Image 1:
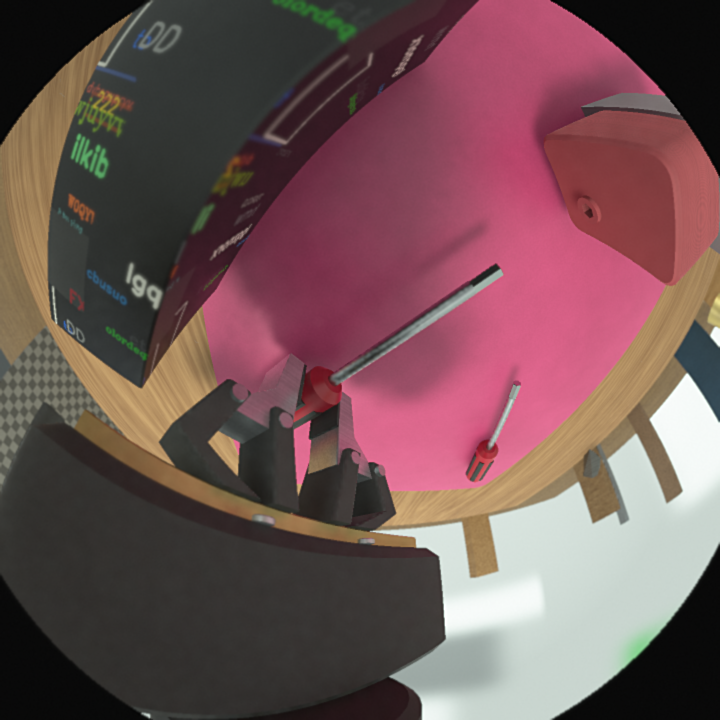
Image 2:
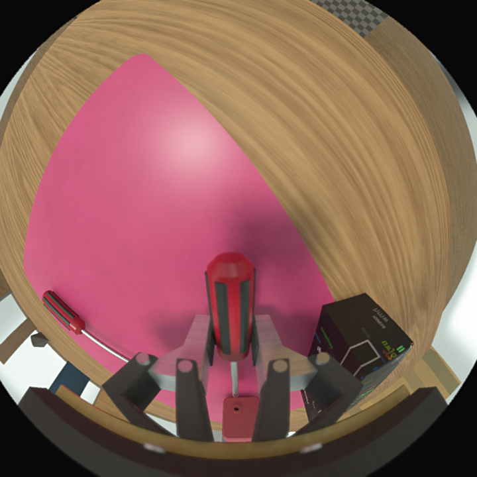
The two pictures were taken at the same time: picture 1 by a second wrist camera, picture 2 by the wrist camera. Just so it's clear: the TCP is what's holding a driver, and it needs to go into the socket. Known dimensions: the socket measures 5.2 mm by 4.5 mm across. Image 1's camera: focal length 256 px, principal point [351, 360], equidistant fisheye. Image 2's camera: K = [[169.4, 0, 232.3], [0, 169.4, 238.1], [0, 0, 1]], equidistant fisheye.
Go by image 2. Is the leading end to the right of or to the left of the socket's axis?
Left
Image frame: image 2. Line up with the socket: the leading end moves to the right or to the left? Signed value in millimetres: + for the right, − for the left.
1.4
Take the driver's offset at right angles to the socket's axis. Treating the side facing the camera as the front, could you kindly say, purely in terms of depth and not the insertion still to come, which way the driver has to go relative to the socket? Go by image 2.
Toward the front
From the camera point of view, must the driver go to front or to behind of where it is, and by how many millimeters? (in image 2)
To front, 1.6 mm
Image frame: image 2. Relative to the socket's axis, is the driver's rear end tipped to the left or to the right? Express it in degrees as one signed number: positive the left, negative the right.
1.5
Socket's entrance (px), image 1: [587, 210]
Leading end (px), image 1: [499, 268]
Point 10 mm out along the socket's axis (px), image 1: [567, 224]
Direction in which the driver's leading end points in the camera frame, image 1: [0.74, -0.50, -0.45]
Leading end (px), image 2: [235, 395]
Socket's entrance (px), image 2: [236, 408]
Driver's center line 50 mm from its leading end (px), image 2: [234, 367]
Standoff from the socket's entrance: 37.1 mm
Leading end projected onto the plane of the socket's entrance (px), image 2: [235, 407]
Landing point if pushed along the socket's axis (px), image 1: [584, 213]
